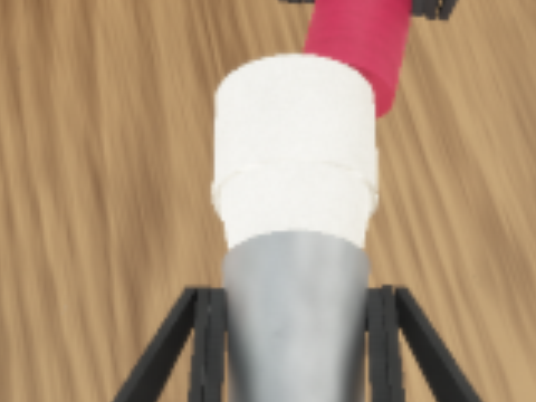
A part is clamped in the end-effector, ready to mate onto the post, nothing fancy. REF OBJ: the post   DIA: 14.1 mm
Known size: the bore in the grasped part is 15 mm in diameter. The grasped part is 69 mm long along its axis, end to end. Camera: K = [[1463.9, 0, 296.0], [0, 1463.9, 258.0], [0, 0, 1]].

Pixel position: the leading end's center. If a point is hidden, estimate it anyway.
(294, 100)
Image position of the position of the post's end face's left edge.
(295, 81)
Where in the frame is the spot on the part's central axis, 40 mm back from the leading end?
(296, 361)
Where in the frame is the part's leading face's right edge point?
(372, 106)
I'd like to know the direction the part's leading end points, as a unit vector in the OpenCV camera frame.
[0.00, -0.88, 0.48]
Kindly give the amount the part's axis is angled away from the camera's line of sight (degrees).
55°
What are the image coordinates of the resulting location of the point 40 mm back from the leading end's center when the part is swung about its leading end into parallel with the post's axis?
(231, 356)
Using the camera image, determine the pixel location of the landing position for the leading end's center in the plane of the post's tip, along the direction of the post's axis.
(298, 87)
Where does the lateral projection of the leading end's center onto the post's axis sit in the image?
(341, 106)
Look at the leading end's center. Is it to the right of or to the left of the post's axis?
left
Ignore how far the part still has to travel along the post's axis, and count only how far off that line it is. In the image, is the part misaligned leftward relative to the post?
Yes
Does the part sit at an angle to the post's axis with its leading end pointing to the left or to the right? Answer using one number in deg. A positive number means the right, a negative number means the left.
-12
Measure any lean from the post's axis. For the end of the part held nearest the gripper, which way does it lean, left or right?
right
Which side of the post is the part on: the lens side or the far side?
the far side
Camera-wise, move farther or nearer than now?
Nearer
